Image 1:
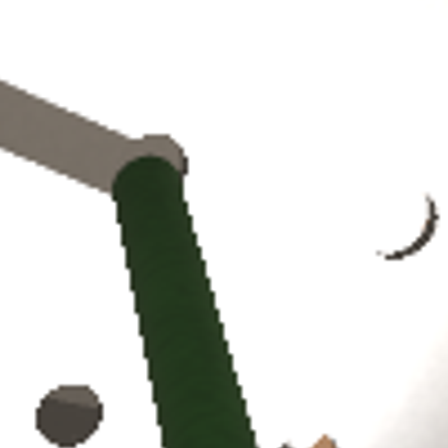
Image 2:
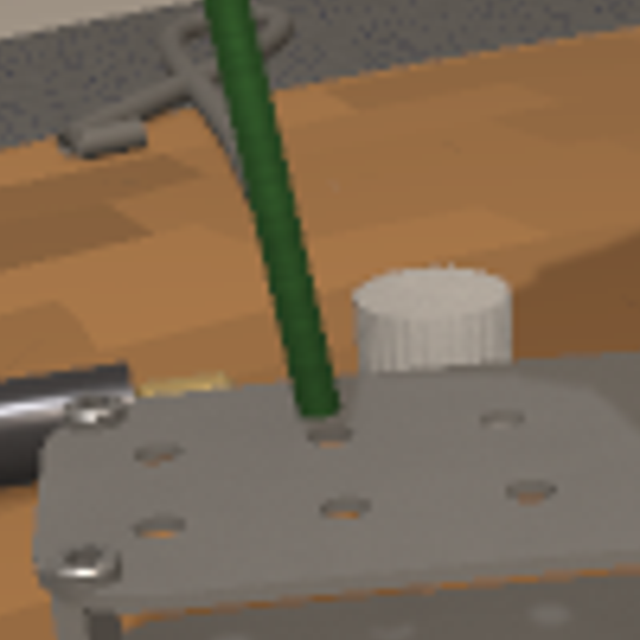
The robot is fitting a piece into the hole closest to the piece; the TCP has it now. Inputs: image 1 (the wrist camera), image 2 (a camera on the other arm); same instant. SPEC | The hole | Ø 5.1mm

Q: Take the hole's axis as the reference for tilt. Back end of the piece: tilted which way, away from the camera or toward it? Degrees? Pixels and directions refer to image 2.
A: Away from the camera, 7°
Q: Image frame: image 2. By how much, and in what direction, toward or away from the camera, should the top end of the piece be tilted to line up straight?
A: 7° toward the camera
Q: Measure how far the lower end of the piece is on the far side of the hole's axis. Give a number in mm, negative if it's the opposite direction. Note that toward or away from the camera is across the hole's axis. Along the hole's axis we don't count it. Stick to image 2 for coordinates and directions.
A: +1
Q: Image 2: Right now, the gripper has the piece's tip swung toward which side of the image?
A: Right
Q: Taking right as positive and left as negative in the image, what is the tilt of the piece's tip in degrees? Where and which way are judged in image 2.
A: 7°
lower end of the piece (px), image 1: [146, 188]
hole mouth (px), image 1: [151, 169]
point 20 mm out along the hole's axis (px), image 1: [233, 247]
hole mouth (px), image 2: [330, 435]
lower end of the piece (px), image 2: [320, 412]
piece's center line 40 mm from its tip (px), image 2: [235, 41]
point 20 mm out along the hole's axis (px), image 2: [315, 255]
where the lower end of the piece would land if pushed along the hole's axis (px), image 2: [321, 433]
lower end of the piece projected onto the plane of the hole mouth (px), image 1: [138, 180]
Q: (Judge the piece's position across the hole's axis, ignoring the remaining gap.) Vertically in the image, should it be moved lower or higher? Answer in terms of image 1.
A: Higher
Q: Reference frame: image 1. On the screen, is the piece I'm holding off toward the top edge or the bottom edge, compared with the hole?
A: bottom
